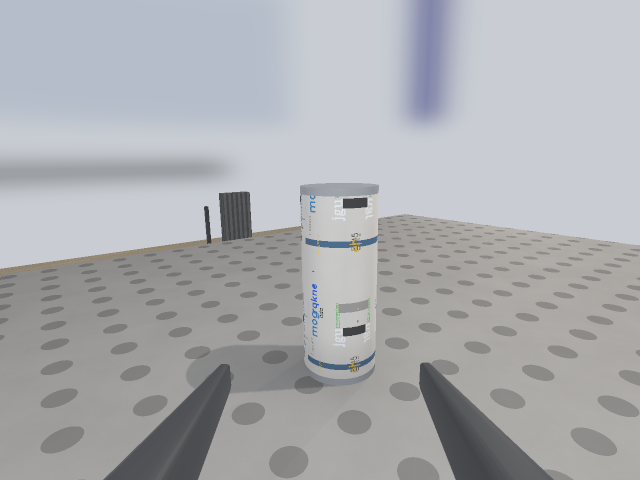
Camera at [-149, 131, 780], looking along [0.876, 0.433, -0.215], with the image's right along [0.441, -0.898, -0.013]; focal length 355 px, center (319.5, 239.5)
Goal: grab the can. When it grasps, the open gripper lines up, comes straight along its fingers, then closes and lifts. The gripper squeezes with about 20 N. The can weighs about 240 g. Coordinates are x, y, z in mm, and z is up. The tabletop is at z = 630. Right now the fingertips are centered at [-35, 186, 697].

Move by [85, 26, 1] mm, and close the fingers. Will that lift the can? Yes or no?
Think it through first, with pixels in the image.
Open fingertips: [285, 293] and [403, 292]
Their height above the table: 68 mm
Way in: clear.
Between the pads: nothing. They close 2 mm short of it.
Answer: No
